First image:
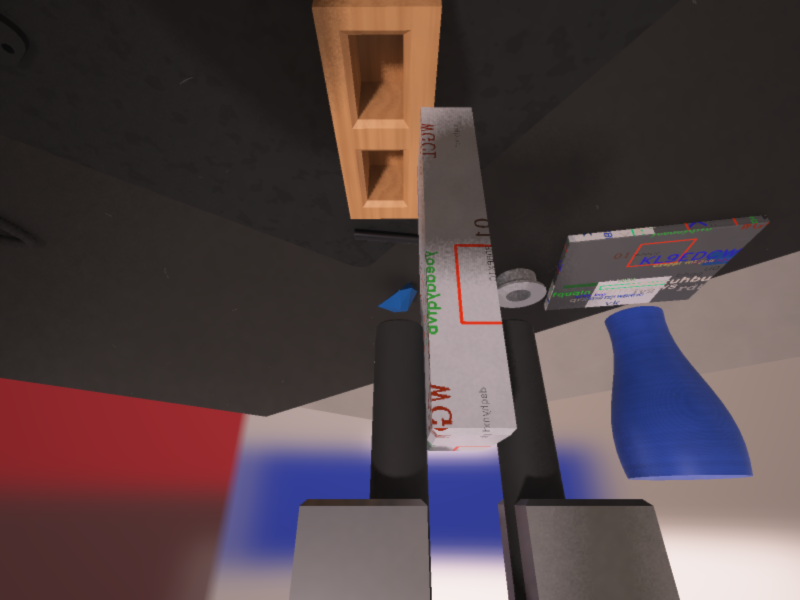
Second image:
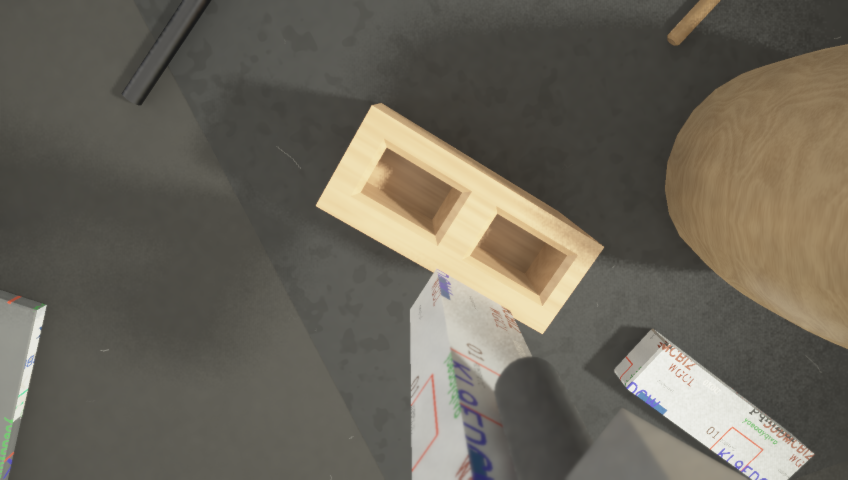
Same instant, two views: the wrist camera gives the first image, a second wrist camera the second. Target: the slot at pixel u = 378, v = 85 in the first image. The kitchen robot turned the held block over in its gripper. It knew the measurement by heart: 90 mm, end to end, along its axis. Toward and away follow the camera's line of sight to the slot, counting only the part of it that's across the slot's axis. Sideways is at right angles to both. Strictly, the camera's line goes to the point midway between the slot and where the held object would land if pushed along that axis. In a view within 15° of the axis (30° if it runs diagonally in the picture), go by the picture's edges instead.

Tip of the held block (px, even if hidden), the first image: (441, 142)
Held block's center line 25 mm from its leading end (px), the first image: (446, 201)
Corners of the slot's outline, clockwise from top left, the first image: (347, 38), (403, 38), (403, 123), (357, 123)
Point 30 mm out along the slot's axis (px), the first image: (374, 152)
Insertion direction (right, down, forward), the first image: [0.00, -0.88, 0.48]
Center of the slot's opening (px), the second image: (519, 257)
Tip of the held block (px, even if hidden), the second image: (460, 308)
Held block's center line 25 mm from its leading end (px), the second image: (469, 348)
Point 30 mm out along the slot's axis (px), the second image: (543, 292)
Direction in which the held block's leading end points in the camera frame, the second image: [-0.03, -0.26, 0.96]
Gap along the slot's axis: 12.7 mm
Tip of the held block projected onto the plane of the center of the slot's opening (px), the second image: (456, 293)
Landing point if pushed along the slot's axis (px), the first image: (439, 116)

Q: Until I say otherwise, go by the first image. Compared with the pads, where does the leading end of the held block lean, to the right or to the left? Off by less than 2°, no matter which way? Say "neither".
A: neither

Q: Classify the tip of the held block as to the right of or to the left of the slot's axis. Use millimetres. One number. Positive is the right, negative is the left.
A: 19.5

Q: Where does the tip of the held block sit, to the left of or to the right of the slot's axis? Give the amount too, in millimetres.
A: 19.5 mm right

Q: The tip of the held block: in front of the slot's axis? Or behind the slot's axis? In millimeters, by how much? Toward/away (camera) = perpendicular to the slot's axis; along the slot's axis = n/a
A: 11.3 mm behind

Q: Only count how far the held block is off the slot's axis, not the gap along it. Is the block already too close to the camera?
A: No

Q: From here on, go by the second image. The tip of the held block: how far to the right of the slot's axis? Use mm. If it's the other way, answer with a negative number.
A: -22.4

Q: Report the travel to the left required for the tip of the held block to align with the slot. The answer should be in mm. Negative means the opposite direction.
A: -22.4
